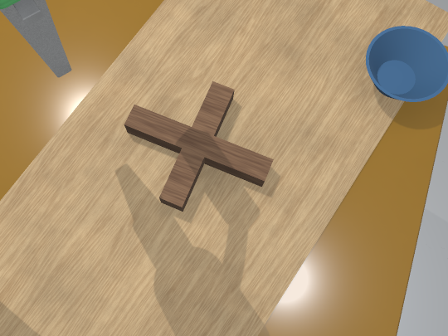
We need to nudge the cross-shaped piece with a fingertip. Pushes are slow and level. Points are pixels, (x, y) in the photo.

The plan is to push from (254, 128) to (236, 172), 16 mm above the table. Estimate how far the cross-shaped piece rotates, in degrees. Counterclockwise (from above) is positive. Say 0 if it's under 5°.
-21
